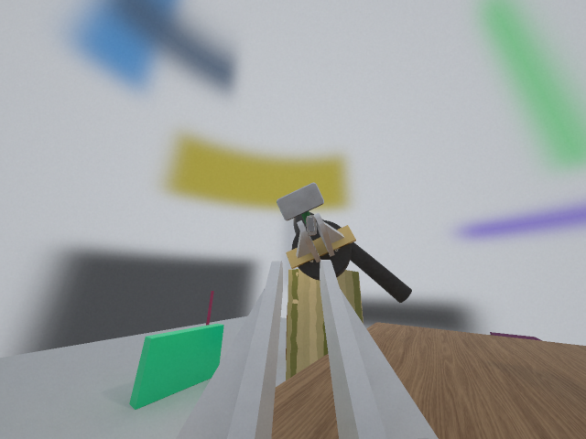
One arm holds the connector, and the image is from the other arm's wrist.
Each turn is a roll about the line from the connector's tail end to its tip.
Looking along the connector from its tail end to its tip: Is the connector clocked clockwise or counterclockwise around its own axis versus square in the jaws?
counterclockwise

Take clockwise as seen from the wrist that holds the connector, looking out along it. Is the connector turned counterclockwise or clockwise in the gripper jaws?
counterclockwise

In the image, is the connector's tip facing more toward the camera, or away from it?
toward
